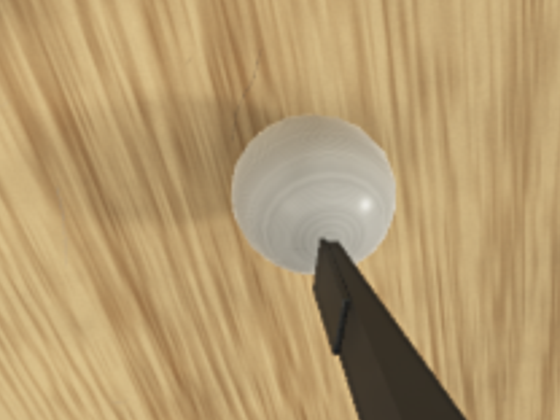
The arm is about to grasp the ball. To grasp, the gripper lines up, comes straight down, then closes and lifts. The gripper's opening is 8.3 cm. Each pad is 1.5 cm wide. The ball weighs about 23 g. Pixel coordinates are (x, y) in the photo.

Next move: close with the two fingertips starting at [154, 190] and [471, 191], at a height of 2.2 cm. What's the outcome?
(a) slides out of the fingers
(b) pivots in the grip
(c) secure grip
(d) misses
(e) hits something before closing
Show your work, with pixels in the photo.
Way in: clear.
The fingers overlap it by 2.0 cm from their tips.
Width at the pads: 4.1 cm
Once gripped, the pads press on it about 10° from head-on.
Weight: about 23 g
Center of mass: [310, 193], 0.2 cm horizontally from the middle of where it's gripped
The pads can hold that.
Answer: c
